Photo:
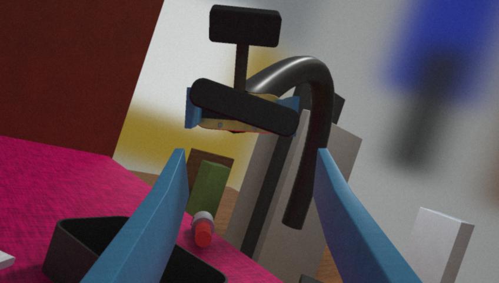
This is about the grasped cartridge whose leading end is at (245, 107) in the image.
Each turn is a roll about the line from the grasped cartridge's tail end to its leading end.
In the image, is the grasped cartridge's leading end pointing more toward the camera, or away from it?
toward
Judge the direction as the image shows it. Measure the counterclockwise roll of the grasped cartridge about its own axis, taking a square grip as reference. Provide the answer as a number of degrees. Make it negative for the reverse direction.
-15
